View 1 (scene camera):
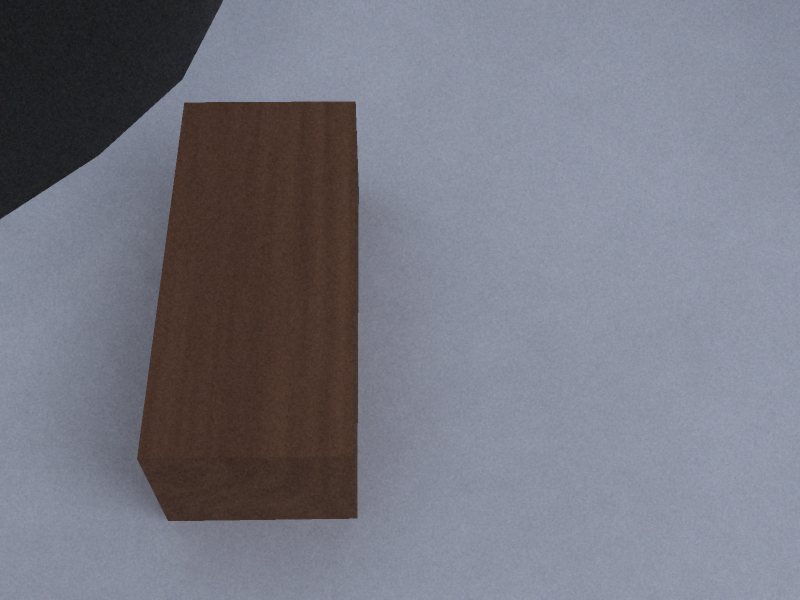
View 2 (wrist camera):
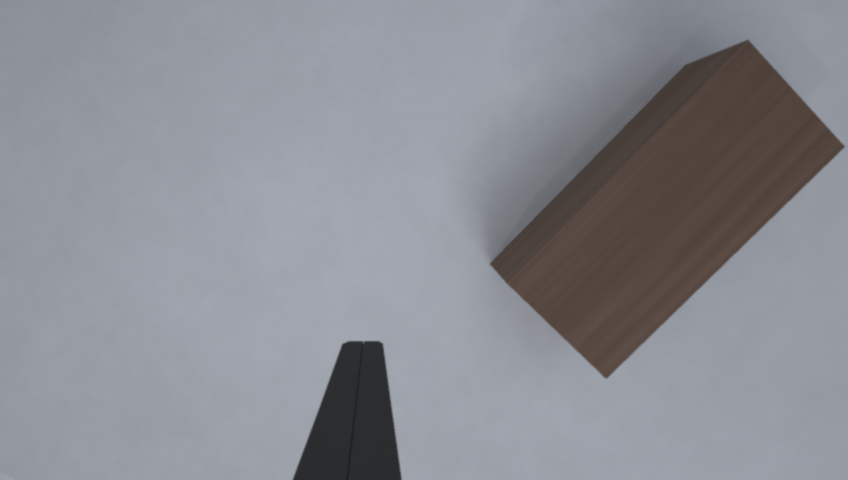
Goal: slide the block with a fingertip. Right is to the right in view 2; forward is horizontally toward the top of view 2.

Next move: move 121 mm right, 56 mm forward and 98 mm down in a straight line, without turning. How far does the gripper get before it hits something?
About 110 mm
